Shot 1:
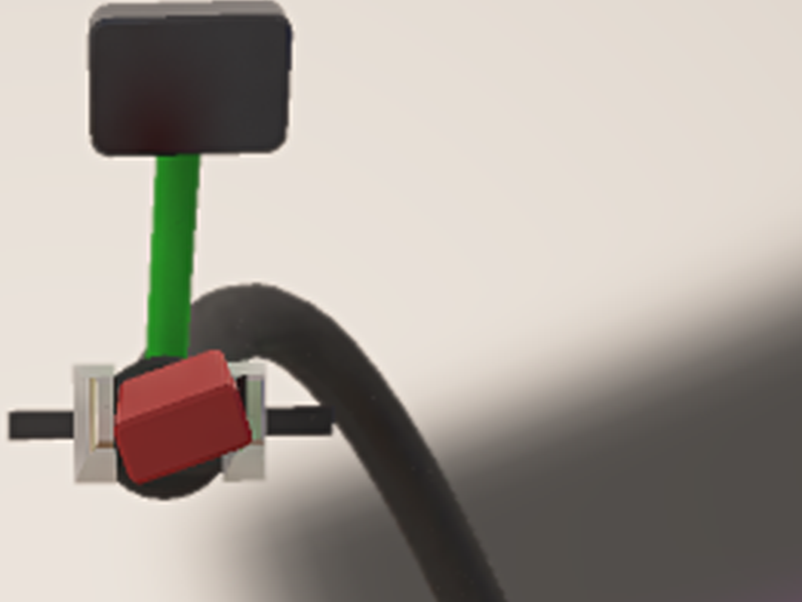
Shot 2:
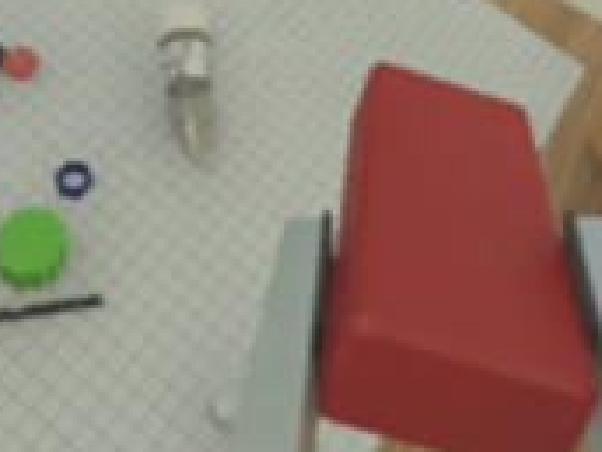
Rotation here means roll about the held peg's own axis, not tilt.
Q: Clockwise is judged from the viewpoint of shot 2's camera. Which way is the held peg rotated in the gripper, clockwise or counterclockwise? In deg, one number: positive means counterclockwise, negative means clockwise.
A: -18.9

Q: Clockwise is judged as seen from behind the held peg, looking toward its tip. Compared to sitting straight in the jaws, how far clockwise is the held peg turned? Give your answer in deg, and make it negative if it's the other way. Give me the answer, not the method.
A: +18.9

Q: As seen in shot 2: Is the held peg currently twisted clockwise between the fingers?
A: yes

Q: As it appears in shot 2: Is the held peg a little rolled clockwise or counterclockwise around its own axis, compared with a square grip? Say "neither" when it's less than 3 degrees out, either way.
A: clockwise
